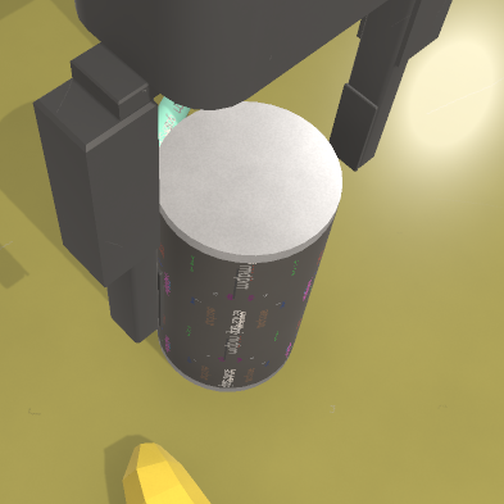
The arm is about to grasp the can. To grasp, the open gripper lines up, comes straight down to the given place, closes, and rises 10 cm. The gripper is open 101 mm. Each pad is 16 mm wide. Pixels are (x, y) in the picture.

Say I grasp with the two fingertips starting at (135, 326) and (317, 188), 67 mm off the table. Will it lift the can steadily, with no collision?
Yes
